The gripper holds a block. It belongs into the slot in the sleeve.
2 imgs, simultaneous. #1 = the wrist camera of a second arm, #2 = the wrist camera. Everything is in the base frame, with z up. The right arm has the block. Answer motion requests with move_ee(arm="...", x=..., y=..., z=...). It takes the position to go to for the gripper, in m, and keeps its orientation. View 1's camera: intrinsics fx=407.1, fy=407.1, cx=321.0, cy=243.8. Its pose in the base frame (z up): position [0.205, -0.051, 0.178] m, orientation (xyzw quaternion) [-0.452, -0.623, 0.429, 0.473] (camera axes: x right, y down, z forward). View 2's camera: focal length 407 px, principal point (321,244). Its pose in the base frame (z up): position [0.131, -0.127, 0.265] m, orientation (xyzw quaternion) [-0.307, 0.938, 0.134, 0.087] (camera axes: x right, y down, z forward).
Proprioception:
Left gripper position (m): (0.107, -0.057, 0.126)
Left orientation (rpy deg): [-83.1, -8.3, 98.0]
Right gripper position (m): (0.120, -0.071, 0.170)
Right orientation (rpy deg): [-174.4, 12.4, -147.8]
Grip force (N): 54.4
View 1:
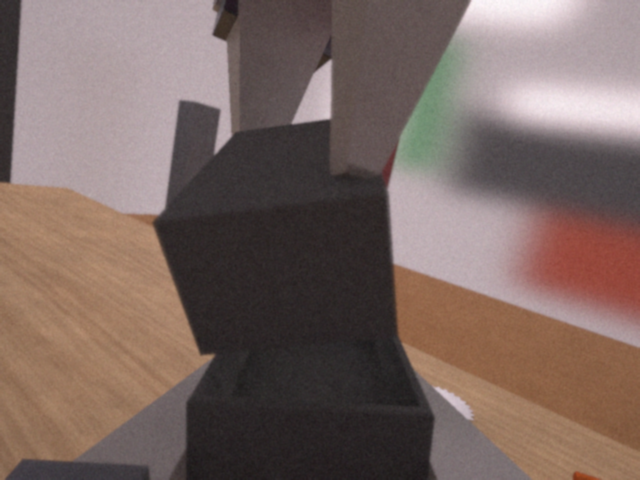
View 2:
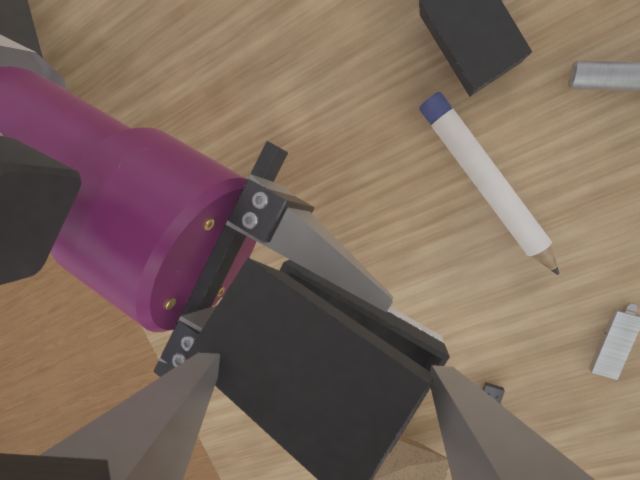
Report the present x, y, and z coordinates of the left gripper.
(0.107, -0.057, 0.126)
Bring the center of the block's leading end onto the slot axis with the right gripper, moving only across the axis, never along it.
move_ee(arm="right", x=0.117, y=-0.069, z=0.170)
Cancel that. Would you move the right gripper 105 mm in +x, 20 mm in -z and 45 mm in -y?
move_ee(arm="right", x=0.225, y=-0.116, z=0.150)
